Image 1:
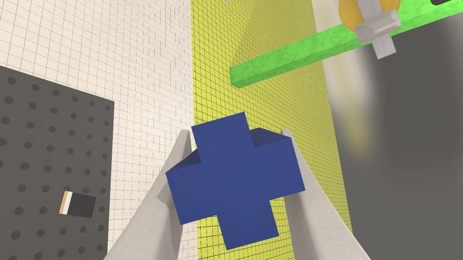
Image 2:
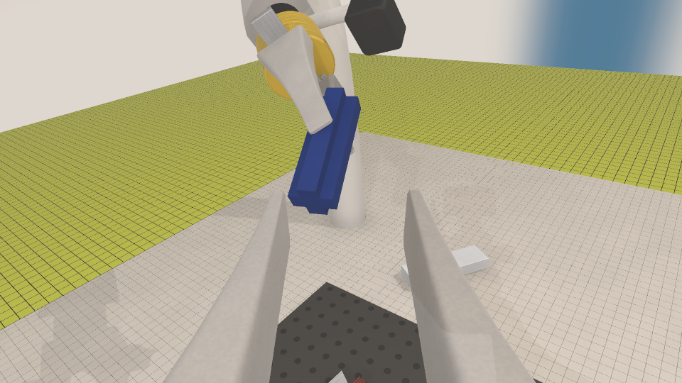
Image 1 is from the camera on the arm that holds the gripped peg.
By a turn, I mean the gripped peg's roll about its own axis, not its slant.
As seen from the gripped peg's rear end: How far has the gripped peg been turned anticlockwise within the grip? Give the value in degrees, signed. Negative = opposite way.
15

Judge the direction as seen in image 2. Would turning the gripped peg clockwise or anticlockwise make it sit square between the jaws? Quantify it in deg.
anticlockwise, 15°
